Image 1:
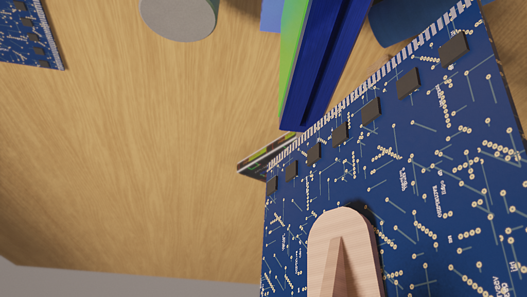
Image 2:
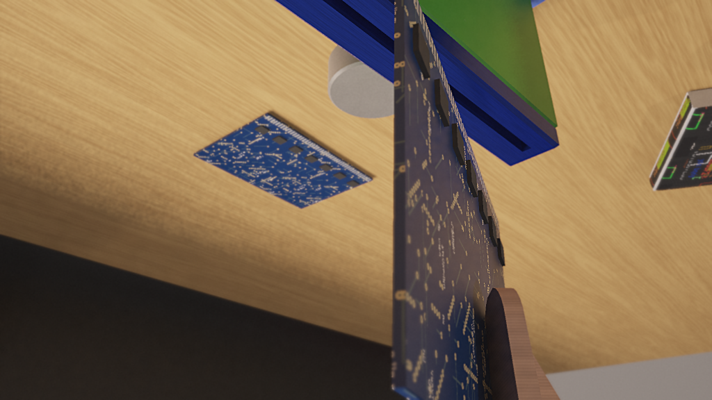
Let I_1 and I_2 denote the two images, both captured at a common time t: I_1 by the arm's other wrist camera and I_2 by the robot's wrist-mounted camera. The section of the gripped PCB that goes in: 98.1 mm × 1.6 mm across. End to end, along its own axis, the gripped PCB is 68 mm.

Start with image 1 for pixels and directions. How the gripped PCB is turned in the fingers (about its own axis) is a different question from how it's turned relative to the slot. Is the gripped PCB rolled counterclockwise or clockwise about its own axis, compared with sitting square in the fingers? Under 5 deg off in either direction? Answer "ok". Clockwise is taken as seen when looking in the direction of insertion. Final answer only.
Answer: Counterclockwise
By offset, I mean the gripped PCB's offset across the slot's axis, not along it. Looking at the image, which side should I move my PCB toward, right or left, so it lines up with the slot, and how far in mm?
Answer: Left, 3.2 mm
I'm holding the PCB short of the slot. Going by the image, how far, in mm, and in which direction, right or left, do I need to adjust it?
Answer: 3.2 mm, left
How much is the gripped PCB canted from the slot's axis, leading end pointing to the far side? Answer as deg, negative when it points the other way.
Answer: 3
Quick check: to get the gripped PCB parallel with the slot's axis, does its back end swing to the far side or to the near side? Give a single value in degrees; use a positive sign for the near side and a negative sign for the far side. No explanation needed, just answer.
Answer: -3
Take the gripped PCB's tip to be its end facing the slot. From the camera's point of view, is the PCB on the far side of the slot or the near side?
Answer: The far side
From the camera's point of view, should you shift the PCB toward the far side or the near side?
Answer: The near side
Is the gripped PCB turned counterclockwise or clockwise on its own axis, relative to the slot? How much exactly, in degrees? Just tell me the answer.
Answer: Clockwise, 23 deg
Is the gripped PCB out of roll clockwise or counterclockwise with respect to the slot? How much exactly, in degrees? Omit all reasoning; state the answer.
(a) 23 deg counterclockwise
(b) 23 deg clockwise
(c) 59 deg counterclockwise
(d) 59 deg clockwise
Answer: b
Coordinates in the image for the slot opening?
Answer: (330, 47)
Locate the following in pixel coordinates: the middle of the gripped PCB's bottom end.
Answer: (343, 101)
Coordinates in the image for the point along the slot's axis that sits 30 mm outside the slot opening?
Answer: (334, 125)
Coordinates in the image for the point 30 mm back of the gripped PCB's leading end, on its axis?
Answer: (348, 184)
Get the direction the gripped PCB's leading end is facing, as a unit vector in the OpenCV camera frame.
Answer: [0.05, -0.85, 0.53]
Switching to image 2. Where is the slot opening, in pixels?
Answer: (426, 73)
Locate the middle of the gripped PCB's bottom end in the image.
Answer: (462, 130)
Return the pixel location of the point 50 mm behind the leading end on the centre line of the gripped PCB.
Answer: (476, 342)
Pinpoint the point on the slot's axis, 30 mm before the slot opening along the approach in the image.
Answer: (436, 177)
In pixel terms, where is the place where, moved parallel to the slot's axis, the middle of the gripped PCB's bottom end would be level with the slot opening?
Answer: (455, 73)
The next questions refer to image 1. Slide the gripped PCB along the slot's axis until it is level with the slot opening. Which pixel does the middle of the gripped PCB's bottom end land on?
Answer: (341, 59)
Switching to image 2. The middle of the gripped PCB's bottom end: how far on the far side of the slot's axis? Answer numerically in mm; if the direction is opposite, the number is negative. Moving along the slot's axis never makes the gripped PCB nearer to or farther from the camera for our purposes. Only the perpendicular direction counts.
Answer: 1.7
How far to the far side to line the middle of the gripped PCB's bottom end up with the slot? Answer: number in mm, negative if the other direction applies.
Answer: -1.7
